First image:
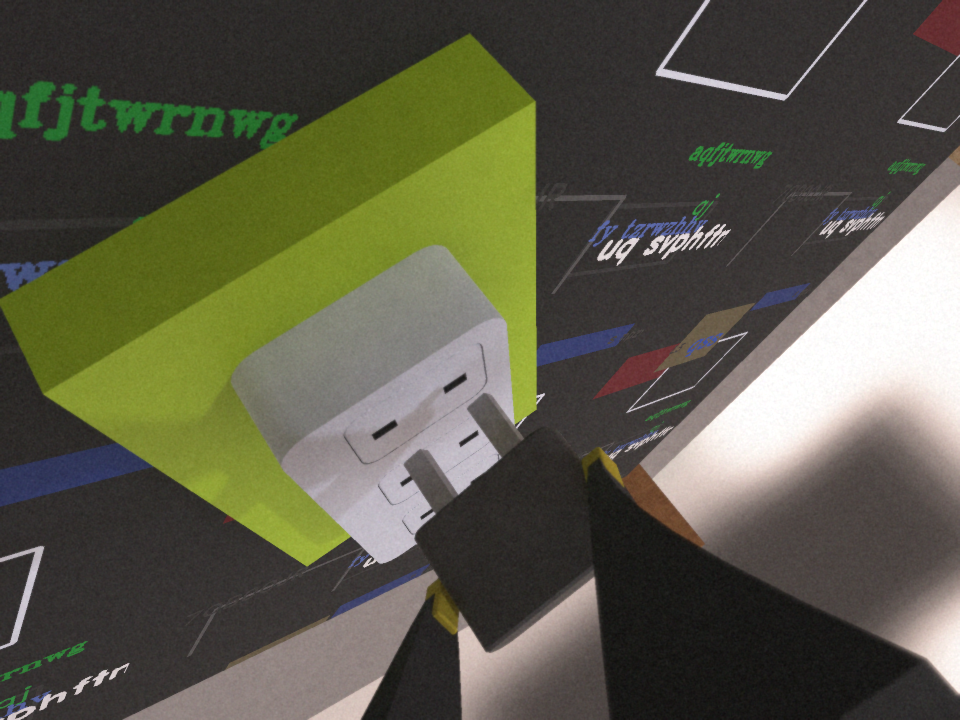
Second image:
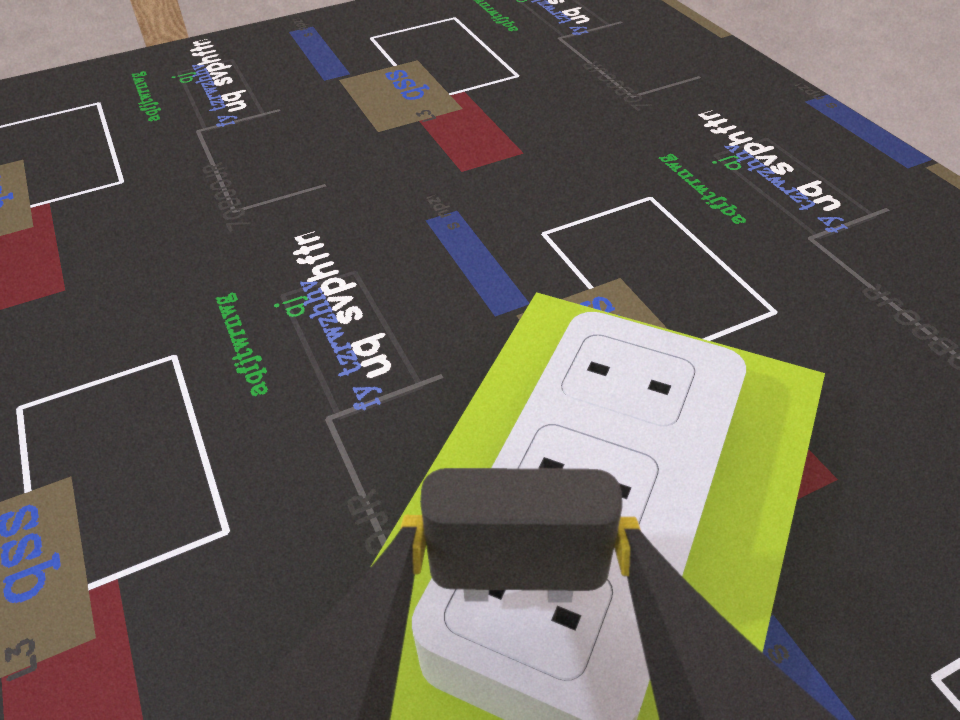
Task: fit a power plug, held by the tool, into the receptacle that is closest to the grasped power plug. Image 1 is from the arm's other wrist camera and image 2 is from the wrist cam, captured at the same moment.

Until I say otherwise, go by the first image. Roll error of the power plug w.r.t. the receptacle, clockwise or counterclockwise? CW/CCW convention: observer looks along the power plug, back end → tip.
Counterclockwise

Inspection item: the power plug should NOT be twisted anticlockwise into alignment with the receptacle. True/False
True

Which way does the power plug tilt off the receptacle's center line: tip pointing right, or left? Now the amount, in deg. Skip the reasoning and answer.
Right, 1°

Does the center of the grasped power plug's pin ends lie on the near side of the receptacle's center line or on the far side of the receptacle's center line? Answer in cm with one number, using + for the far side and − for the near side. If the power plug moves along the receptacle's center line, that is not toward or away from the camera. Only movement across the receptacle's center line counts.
-0.4

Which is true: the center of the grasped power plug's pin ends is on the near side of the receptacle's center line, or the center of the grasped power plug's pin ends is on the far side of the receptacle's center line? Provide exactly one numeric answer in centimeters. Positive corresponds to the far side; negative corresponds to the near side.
-0.4

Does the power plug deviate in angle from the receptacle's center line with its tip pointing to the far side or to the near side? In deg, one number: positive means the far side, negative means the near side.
1
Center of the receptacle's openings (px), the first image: (420, 406)
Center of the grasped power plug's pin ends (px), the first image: (446, 428)
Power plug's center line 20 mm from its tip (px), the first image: (490, 492)
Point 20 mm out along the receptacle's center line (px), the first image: (463, 466)
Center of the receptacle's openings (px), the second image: (529, 602)
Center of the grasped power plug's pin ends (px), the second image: (517, 595)
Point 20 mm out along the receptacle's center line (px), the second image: (530, 567)
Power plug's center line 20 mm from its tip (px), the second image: (519, 559)
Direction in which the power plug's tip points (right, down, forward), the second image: [0.02, 0.67, 0.74]
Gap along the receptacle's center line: 1.0 cm
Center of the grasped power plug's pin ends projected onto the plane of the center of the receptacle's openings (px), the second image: (517, 613)
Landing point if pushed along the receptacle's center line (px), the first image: (423, 397)

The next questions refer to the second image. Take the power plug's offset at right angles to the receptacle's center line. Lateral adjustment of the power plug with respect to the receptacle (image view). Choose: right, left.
Right
